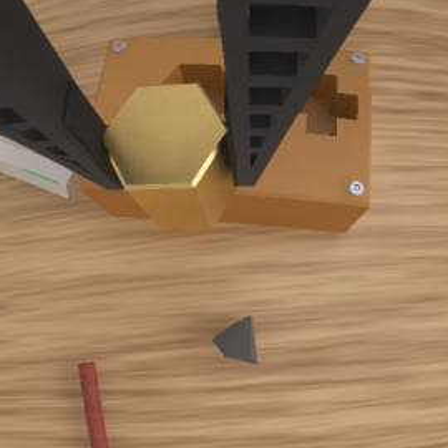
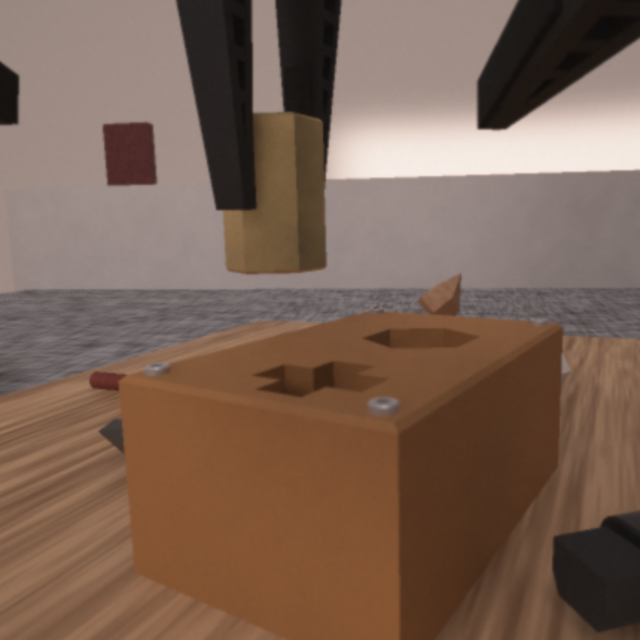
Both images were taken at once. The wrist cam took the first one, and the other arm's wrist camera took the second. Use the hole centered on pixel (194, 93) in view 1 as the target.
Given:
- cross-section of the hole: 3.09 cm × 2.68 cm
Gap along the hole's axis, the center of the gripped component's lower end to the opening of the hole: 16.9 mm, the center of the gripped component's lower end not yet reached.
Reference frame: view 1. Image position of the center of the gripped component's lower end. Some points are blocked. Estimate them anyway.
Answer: (189, 190)
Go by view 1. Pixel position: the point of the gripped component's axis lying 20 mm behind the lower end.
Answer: (178, 167)
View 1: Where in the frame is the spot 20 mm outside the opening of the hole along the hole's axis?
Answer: (187, 64)
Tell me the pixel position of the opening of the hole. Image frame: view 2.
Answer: (420, 337)
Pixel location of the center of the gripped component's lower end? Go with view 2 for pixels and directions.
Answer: (276, 270)
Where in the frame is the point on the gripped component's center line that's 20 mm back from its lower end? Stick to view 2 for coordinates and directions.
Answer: (273, 199)
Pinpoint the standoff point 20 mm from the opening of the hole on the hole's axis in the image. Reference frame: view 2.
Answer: (420, 260)
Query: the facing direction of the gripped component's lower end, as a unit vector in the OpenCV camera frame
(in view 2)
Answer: [0.02, 0.99, 0.16]
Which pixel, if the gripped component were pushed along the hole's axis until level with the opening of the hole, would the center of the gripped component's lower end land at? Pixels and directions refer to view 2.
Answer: (278, 328)
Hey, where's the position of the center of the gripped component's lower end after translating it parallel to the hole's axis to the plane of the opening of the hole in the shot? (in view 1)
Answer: (196, 205)
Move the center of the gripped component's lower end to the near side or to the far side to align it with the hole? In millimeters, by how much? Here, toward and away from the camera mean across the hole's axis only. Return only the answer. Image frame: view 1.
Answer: 41.7 mm to the far side
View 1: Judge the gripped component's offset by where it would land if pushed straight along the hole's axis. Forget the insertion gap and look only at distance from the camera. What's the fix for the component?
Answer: Move it away from the camera.
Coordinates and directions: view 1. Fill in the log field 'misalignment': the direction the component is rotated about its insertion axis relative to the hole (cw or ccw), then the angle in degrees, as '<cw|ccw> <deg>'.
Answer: ccw 4
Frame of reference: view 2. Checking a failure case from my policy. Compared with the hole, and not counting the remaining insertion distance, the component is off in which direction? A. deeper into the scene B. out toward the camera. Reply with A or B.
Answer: A
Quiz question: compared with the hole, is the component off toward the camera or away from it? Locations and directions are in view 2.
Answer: Away from it
